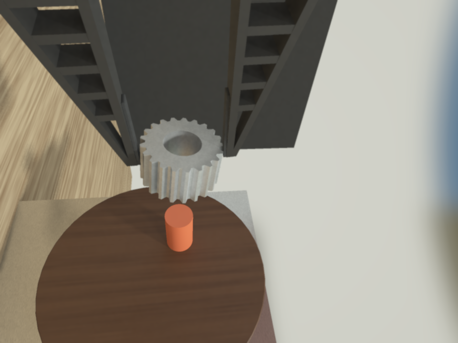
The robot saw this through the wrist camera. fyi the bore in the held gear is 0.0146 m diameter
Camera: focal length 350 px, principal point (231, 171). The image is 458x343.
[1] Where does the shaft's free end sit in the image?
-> (178, 215)

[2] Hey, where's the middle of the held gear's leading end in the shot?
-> (179, 173)

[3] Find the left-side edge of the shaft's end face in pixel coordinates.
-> (164, 216)

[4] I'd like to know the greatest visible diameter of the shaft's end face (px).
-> 28

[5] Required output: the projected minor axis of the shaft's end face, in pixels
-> 23

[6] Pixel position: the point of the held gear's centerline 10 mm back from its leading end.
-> (181, 155)

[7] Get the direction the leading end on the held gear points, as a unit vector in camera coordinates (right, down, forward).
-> [-0.17, 0.70, 0.69]

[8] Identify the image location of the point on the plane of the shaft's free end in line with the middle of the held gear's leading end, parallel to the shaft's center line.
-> (181, 223)

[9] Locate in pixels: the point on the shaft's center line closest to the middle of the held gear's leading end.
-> (177, 165)

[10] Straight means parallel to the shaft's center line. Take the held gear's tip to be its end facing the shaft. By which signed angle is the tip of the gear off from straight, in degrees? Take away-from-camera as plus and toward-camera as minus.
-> -5°

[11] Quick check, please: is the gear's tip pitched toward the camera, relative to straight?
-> Yes

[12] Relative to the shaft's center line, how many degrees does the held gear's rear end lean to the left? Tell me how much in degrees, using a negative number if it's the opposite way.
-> -5

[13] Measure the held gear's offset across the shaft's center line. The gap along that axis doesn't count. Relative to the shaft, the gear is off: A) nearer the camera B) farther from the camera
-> A

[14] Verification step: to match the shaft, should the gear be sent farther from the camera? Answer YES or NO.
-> YES
